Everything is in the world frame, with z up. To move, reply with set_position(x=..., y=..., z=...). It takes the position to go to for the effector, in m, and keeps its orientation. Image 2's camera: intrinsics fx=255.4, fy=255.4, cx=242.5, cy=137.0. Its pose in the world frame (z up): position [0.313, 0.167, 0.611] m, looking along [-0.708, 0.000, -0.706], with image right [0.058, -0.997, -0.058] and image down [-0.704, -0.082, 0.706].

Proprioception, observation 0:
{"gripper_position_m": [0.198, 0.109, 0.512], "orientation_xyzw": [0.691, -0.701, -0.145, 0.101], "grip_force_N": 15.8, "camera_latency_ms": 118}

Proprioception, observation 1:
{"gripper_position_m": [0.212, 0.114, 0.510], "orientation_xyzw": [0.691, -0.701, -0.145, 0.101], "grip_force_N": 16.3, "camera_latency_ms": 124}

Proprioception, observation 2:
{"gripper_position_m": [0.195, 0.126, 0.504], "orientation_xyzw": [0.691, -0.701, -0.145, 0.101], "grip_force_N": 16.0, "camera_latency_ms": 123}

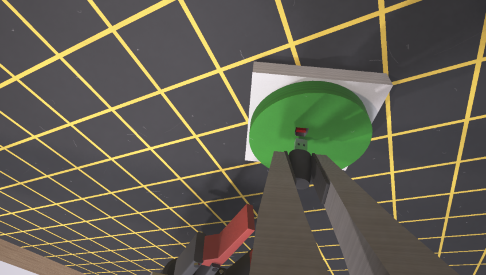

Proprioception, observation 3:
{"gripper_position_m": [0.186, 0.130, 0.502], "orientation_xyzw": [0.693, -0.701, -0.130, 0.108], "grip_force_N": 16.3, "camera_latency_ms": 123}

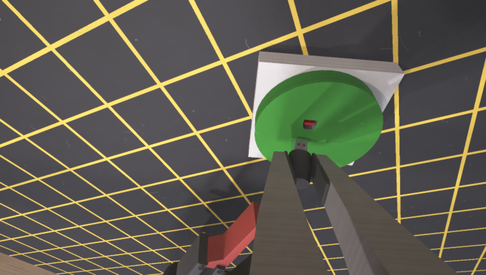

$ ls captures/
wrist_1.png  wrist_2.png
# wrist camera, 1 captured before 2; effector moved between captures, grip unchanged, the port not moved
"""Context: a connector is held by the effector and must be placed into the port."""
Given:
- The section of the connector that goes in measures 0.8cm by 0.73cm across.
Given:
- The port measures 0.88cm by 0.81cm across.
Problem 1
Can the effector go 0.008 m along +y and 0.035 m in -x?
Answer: set_position(x=0.151, y=0.138, z=0.502)
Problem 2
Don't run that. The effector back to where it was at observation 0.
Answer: set_position(x=0.198, y=0.109, z=0.512)
